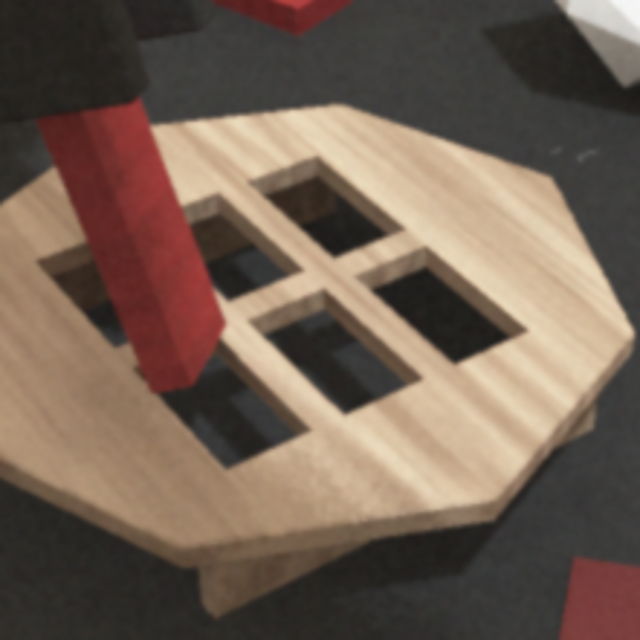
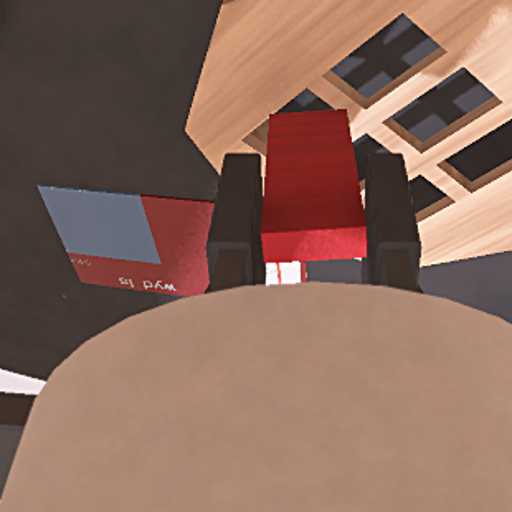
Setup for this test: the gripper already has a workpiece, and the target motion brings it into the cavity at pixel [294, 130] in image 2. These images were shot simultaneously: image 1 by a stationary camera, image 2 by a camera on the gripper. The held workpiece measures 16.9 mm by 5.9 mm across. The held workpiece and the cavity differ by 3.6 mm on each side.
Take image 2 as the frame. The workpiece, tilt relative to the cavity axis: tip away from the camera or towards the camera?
away

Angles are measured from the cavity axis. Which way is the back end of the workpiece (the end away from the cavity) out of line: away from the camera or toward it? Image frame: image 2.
Toward it

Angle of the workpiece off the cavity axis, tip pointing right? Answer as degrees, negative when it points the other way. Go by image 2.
-5.5

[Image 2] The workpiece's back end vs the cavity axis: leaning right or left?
right

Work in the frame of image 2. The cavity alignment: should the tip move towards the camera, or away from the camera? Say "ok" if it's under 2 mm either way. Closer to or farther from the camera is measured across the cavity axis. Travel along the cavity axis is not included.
away

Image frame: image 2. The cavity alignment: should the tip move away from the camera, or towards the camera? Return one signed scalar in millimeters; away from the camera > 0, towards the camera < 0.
5.8

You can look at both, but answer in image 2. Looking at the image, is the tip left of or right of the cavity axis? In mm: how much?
right, 2.9 mm

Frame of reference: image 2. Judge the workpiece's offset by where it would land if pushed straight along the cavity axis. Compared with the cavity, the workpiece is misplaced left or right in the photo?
Right

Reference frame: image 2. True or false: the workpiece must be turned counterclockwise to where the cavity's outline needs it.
True

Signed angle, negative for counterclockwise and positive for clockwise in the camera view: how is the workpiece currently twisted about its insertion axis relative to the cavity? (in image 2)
44.0°

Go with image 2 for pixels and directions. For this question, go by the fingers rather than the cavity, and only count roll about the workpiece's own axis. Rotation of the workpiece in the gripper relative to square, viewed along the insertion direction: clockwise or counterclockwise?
Counterclockwise

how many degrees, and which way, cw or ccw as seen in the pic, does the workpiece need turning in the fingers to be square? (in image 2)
3.8° cw
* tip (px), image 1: (190,358)
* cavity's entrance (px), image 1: (220,398)
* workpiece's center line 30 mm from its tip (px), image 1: (105,148)
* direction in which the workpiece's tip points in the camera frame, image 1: [0.30, 0.83, 0.47]
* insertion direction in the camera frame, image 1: [-0.01, 0.72, 0.69]
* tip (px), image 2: (308,123)
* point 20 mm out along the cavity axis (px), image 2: (279,196)
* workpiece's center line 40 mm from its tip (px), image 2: (313,215)
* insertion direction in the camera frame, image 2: [0.14, -0.74, 0.66]
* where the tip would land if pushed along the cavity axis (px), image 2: (310,115)
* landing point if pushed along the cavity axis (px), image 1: (191,373)
